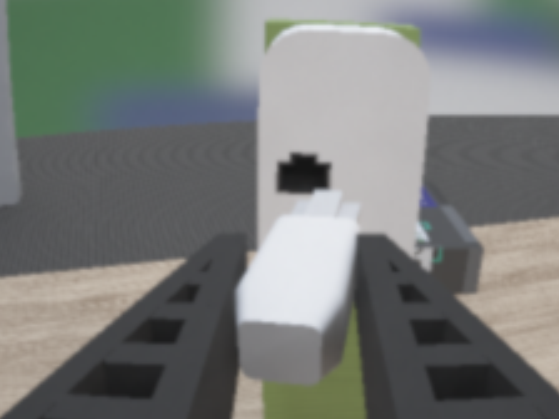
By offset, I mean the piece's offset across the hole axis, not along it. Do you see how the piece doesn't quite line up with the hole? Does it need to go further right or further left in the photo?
It needs to go further left.
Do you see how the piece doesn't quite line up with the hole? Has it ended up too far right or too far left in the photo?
It's ended up too far right.
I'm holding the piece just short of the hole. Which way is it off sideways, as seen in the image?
Right.
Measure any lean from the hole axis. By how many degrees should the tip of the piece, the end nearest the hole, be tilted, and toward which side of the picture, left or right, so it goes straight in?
9° to the left
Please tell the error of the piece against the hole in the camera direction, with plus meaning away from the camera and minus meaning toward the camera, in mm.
-4.4 mm
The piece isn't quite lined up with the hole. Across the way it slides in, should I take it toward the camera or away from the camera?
away
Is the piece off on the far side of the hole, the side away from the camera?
No
